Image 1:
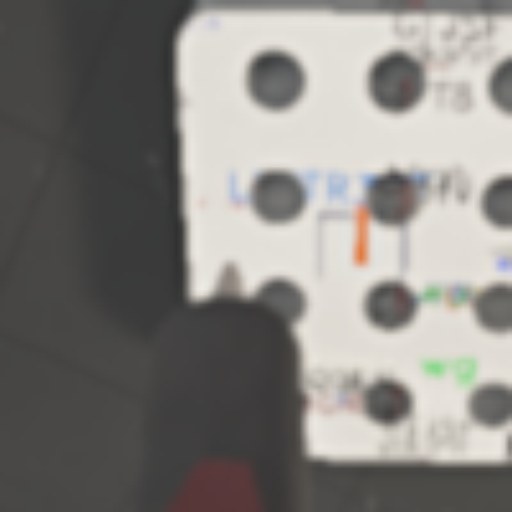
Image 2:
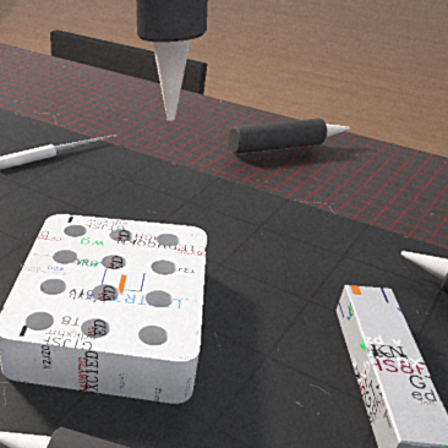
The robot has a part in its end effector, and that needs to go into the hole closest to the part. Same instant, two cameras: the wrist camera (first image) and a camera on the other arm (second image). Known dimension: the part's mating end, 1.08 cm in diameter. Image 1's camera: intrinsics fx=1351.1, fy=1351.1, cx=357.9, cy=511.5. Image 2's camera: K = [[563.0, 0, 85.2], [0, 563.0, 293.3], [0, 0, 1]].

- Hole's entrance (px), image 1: (275, 80)
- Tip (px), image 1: (230, 268)
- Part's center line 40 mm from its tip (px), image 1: (225, 436)
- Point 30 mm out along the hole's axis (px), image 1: (262, 131)
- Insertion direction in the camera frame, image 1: [0.02, -0.56, 0.83]
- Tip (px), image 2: (171, 119)
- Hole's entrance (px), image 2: (153, 335)
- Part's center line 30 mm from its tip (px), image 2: (171, 7)
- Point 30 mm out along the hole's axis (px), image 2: (158, 274)
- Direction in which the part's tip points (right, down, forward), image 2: [0.08, 0.83, 0.55]
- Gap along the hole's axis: 88 mm
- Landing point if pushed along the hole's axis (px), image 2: (152, 334)
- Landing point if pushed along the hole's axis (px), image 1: (277, 82)
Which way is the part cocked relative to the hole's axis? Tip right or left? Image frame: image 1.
Left
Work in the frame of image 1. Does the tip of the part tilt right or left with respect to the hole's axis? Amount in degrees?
Left, 5.8°
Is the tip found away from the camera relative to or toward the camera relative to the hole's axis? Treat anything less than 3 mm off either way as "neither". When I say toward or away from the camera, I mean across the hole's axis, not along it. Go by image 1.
neither
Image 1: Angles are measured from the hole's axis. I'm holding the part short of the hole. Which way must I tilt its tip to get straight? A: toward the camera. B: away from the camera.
B
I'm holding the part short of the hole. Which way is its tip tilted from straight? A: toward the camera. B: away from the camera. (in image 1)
A
